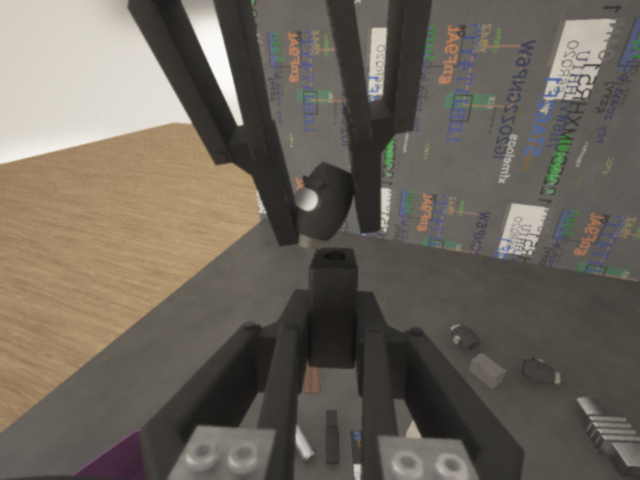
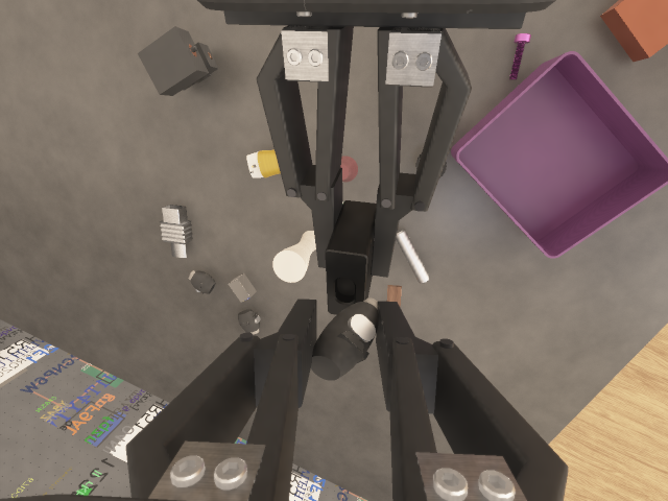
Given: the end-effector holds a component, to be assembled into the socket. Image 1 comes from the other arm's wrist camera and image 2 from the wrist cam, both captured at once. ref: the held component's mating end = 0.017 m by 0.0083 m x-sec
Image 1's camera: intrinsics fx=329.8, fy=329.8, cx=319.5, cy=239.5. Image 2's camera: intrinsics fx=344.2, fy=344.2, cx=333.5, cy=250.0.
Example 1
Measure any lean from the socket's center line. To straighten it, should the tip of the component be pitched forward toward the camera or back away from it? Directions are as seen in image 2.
The tip should be pitched back away from the camera.
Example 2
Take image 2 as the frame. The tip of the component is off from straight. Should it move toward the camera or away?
away
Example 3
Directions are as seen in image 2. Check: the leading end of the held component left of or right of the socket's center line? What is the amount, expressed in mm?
right, 13.9 mm
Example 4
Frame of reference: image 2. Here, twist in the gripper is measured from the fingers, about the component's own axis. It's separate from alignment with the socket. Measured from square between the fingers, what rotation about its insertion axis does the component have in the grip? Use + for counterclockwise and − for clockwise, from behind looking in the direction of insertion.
-29°
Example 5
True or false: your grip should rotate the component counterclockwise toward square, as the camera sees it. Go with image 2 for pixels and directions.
True
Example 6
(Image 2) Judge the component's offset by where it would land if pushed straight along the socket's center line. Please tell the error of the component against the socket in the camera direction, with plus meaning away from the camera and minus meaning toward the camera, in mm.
+2.7 mm
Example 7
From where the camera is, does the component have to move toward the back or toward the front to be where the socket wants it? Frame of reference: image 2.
front
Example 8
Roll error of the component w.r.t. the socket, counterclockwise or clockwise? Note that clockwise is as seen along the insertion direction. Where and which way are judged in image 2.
clockwise
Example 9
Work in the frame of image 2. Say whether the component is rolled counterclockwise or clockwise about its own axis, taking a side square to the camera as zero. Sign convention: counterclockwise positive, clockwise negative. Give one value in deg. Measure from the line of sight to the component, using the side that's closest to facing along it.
-10
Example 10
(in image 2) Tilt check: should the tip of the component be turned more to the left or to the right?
left
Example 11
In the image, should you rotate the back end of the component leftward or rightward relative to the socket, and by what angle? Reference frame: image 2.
Rightward, 20°
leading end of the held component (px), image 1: (308, 245)
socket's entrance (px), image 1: (335, 255)
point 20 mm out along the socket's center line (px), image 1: (336, 214)
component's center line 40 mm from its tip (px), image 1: (338, 170)
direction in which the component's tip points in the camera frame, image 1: [-0.36, 0.92, 0.16]
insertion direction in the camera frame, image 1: [-0.01, 0.99, 0.16]
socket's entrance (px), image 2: (344, 291)
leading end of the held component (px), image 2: (369, 306)
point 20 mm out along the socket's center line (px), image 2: (336, 322)
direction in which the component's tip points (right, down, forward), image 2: [0.55, -0.57, 0.62]
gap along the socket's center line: 3.4 mm
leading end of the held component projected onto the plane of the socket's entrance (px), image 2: (370, 301)
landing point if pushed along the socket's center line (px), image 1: (308, 252)
